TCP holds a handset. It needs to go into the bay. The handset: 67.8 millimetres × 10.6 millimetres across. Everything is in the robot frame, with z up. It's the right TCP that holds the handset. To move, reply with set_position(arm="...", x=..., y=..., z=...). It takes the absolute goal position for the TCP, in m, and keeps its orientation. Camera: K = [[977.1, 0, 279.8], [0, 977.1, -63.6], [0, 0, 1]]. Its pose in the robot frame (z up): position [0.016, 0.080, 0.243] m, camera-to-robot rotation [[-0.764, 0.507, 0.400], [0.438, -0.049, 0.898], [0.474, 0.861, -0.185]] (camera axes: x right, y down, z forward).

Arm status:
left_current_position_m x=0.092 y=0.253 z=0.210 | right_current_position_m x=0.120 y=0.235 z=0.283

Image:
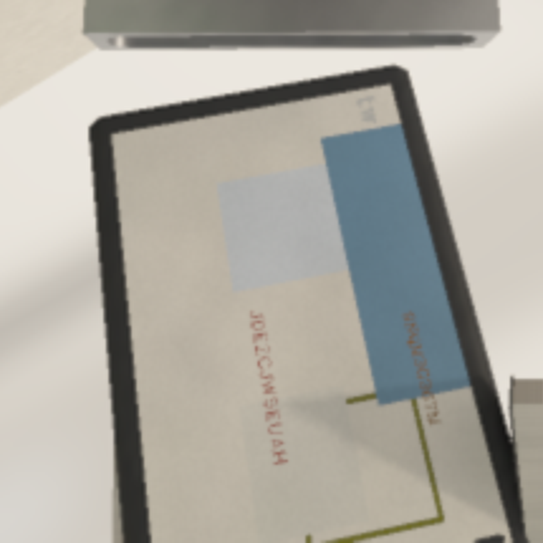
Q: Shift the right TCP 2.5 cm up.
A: set_position(arm="right", x=0.120, y=0.235, z=0.308)
